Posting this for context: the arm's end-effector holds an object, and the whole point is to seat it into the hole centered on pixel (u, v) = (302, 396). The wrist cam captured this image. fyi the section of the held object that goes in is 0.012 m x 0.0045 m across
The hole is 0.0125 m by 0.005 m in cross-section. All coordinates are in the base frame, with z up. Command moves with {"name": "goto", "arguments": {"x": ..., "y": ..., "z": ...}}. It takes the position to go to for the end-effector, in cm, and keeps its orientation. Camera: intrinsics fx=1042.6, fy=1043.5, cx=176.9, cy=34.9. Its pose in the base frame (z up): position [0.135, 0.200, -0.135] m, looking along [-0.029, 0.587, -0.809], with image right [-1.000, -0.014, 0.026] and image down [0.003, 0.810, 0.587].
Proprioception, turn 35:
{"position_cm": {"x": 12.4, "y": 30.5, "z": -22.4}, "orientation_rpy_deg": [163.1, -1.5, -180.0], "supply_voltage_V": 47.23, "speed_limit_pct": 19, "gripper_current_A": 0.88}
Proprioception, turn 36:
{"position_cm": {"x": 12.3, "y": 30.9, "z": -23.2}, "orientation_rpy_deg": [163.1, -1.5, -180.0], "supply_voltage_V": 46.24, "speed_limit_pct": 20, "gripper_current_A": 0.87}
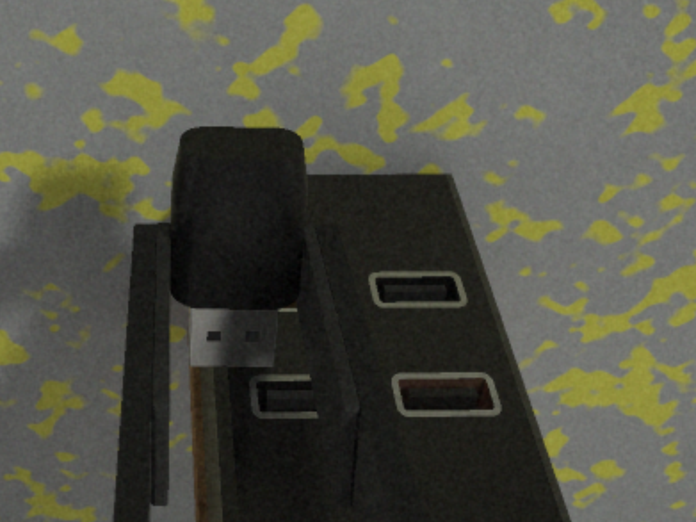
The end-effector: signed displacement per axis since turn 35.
{"x": -0.1, "y": 0.4, "z": -0.8}
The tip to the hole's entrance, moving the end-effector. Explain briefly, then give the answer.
Now at {"x": 12.3, "y": 30.9, "z": -23.2}
Move by {"x": -1.0, "y": 0.3, "z": 0.5}
x: 12.3 - 1.0 = 11.3
y: 30.9 + 0.3 = 31.2
z: -23.2 + 0.5 = -22.7
=> {"name": "goto", "arguments": {"x": 11.3, "y": 31.2, "z": -22.7}}
